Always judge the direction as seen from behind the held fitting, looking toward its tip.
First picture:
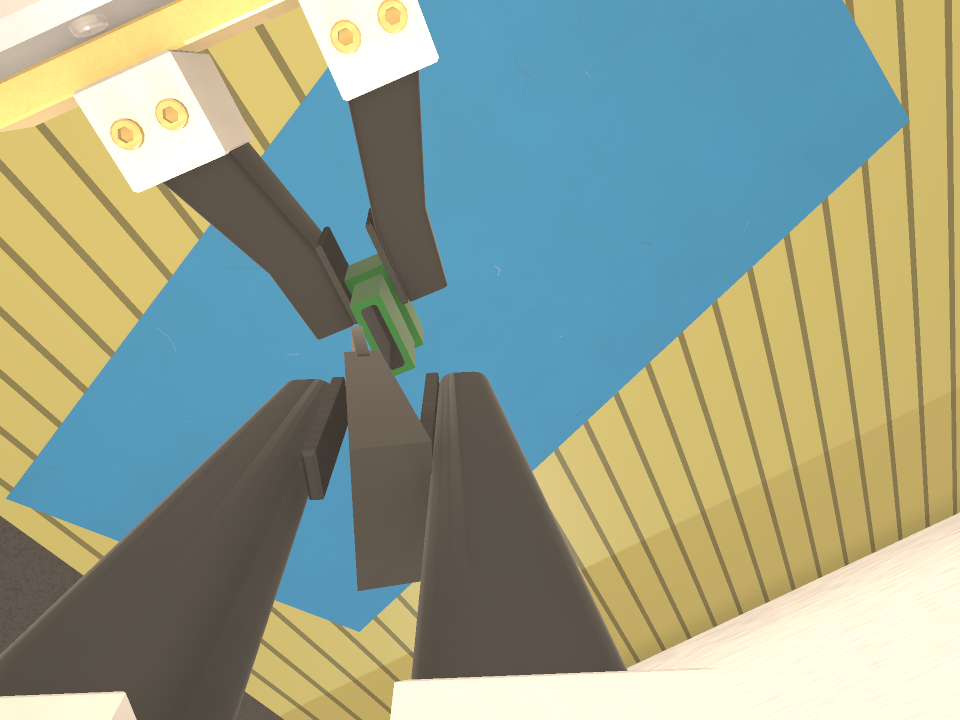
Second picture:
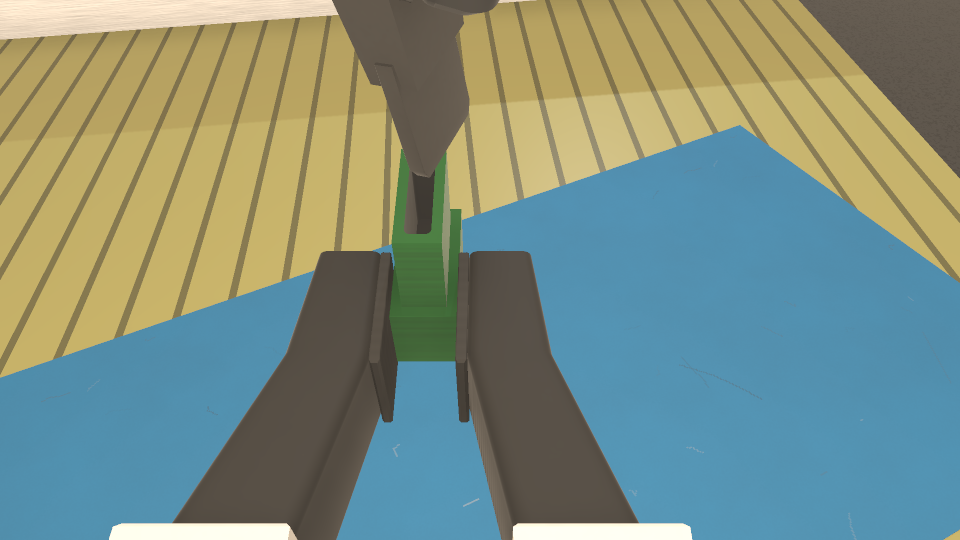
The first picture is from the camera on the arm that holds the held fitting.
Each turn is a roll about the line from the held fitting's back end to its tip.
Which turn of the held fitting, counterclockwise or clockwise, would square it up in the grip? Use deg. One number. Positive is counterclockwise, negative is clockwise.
4

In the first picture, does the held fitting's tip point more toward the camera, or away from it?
Away
